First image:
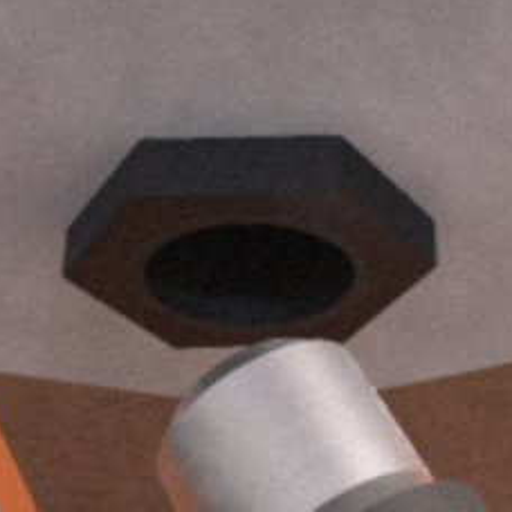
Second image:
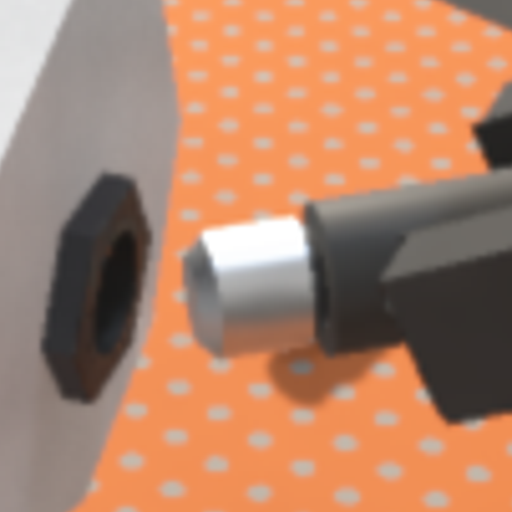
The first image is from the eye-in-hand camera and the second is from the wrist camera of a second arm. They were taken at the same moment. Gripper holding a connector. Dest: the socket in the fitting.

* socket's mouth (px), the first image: (249, 276)
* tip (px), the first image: (242, 392)
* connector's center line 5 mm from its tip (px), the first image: (280, 455)
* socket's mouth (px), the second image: (115, 293)
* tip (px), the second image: (191, 300)
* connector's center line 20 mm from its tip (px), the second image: (372, 271)
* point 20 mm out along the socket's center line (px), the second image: (290, 328)
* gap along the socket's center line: 8.8 mm
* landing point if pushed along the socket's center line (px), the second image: (115, 284)
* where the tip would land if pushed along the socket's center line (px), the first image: (246, 267)
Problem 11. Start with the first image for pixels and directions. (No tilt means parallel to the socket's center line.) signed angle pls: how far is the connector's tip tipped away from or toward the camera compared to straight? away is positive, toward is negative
+7°
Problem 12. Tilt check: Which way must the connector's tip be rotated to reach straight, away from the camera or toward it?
The tip must be rotated 7° toward the camera.
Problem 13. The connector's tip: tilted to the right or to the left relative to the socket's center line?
left
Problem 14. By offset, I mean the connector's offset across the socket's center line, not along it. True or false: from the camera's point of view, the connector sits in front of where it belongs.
True
